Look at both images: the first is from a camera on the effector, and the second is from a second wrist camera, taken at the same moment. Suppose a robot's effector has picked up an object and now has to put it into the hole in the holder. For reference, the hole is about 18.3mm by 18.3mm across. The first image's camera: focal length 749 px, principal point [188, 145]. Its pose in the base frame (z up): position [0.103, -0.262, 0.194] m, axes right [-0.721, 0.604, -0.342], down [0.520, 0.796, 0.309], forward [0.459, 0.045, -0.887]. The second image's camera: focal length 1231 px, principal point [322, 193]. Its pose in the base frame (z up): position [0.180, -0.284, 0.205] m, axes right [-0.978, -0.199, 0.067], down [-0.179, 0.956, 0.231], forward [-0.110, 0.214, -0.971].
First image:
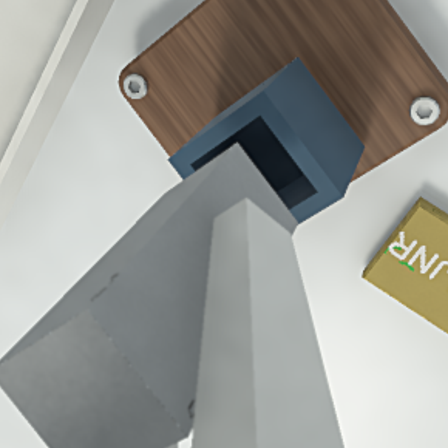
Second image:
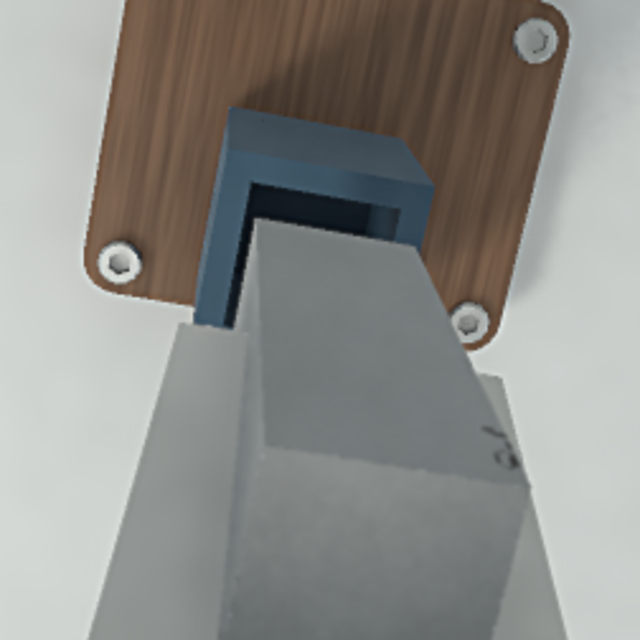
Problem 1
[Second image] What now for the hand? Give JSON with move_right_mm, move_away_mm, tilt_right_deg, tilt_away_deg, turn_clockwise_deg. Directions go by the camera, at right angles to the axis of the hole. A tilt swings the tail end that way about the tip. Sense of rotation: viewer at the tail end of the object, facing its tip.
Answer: {"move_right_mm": 0.0, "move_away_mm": -0.1, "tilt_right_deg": 0, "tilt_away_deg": 0, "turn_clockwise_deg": 0}
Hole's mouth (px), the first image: [252, 178]
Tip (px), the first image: [230, 207]
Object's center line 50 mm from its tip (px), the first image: [105, 373]
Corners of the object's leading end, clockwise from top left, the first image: [165, 192], [237, 142], [298, 223], [223, 268]
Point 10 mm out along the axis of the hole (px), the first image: [237, 197]
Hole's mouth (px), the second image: [311, 268]
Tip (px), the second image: [319, 308]
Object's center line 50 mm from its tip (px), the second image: [362, 544]
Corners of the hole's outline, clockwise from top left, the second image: [250, 181], [401, 209], [369, 351], [222, 326]
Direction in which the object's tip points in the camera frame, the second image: [-0.06, -0.24, 0.97]
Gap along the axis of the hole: 14.9 mm
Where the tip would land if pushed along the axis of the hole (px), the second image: [311, 268]
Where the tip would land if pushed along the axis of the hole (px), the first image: [252, 178]
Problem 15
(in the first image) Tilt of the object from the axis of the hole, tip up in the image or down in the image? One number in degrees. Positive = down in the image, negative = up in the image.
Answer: 0
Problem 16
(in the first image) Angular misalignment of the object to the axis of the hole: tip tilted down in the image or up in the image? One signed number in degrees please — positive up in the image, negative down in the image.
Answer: 0
